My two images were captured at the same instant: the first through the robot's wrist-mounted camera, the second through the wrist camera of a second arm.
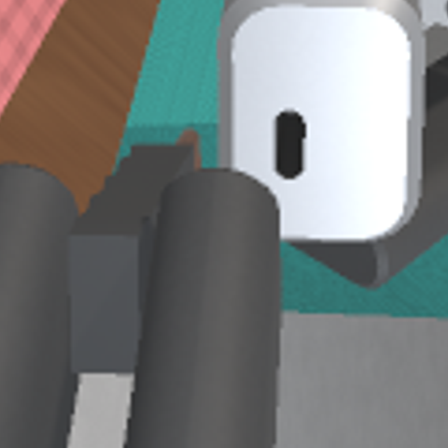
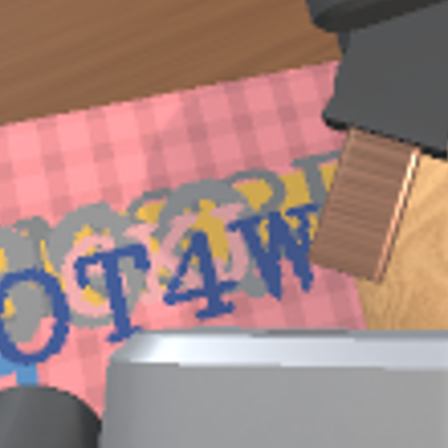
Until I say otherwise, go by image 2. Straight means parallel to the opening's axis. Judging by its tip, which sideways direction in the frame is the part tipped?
Left
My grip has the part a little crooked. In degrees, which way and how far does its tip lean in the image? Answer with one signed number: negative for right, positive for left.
15°
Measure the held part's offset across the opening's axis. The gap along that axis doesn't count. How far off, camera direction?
10.3 mm too far from the camera.
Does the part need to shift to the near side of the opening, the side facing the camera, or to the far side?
near
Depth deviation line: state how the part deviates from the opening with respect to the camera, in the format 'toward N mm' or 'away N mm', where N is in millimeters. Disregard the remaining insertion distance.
away 10.3 mm
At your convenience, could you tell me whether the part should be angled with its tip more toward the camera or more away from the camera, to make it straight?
Away
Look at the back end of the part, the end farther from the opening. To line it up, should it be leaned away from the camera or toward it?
Toward it
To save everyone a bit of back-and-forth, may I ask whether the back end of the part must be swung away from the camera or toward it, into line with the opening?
Toward
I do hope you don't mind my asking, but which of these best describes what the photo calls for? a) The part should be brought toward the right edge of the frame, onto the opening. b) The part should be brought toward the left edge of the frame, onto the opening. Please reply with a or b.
b
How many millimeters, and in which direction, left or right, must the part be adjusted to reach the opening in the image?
2.5 mm, left
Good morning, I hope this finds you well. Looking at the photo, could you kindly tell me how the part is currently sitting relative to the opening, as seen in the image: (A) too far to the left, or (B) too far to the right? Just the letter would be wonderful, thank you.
B
